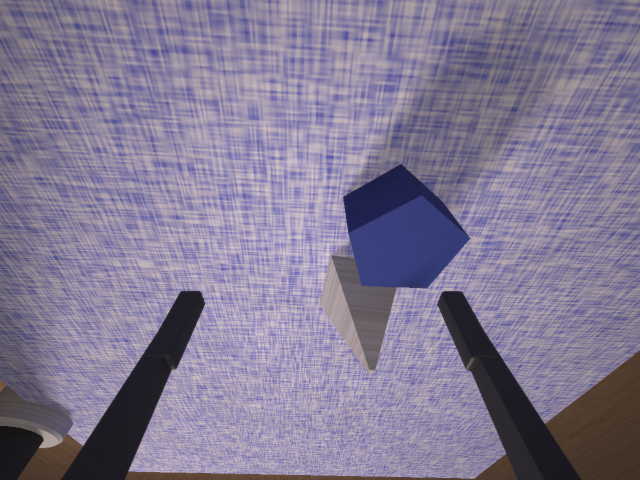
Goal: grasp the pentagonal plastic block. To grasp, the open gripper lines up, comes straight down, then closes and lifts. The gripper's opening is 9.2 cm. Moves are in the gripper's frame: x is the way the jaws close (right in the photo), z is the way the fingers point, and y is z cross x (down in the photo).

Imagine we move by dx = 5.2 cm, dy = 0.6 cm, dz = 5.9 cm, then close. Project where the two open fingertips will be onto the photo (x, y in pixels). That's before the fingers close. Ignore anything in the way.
(330, 227) and (489, 227)

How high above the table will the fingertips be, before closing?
1.2 cm

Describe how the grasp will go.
It's held firmly, and lifts cleanly.

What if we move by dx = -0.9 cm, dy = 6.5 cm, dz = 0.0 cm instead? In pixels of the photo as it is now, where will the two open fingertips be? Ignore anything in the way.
(217, 381) and (390, 382)

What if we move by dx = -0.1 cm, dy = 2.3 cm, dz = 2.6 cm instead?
(229, 289) and (407, 289)
